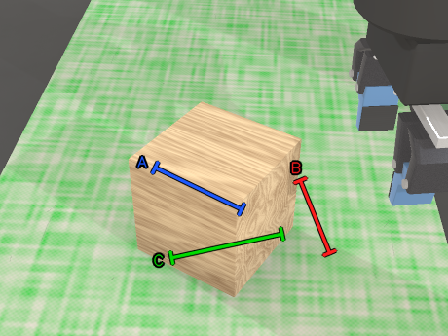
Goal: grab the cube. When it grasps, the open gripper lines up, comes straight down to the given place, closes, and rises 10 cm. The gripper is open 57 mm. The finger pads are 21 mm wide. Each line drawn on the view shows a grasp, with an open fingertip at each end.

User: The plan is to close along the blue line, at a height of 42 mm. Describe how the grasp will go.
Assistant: A finger hits the cube on the way in.
